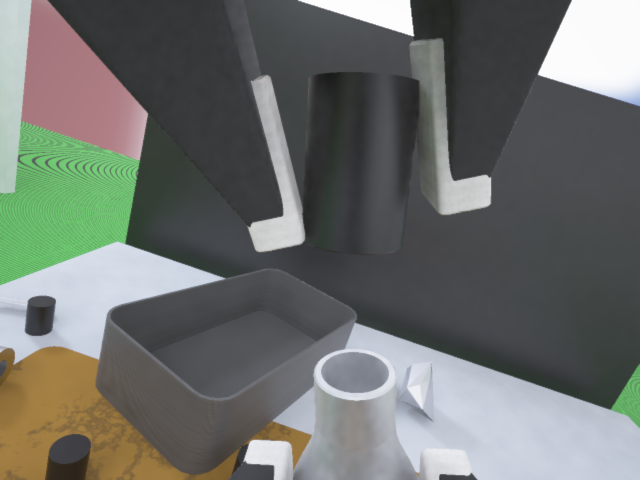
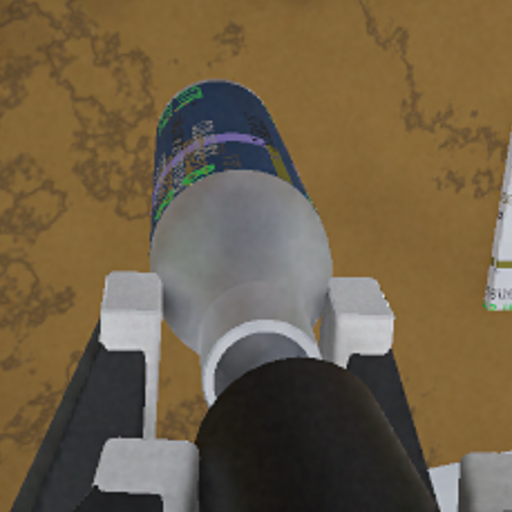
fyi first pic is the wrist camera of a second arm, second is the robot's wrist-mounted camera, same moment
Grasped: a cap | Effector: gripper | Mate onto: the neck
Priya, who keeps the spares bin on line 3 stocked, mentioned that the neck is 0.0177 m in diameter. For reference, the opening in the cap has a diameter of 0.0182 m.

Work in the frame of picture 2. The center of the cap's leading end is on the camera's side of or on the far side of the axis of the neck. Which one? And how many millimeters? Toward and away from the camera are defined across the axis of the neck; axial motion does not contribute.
8 mm to the camera's side
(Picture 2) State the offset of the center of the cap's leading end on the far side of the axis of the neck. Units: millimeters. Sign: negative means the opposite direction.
-8
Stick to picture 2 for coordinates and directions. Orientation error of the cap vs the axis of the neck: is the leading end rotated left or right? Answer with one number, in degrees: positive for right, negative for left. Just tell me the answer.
-5
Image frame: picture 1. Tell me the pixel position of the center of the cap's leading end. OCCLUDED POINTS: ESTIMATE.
(351, 240)
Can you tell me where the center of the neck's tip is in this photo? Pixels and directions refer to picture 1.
(354, 370)
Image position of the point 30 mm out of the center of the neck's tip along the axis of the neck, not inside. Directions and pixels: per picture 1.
(354, 235)
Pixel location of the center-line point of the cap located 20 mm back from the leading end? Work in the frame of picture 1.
(359, 144)
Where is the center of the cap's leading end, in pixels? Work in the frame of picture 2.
(290, 451)
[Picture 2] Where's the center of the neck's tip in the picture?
(263, 380)
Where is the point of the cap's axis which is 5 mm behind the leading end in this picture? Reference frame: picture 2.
(301, 482)
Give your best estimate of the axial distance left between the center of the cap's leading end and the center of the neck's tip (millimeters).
27
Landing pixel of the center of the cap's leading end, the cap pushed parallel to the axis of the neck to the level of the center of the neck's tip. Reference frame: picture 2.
(262, 326)
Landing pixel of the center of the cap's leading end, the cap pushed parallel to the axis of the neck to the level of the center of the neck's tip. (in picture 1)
(352, 350)
